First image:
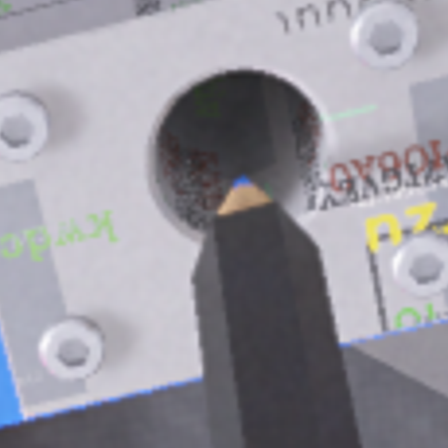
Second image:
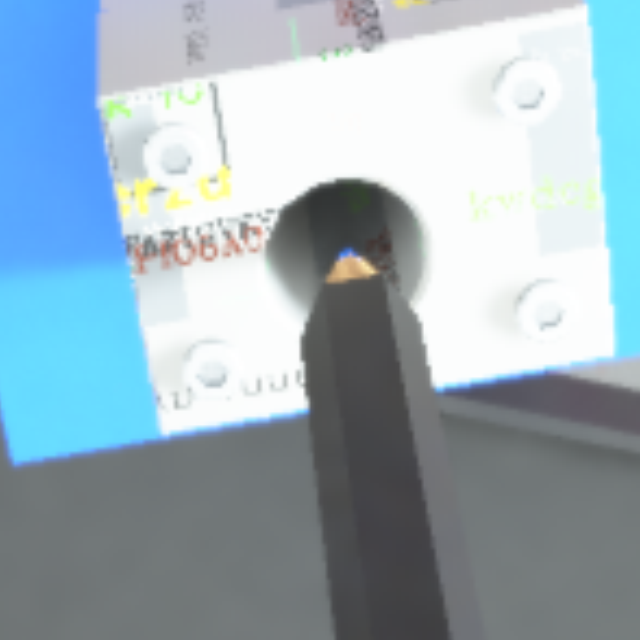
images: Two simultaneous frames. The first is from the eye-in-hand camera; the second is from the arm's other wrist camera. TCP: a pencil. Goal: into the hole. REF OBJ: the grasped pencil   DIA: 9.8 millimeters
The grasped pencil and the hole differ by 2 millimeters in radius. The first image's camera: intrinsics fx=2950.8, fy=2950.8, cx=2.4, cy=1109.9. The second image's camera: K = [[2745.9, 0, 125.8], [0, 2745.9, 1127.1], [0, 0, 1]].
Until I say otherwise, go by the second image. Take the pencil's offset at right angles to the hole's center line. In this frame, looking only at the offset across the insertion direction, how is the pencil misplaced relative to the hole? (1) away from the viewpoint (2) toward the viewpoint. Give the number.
2
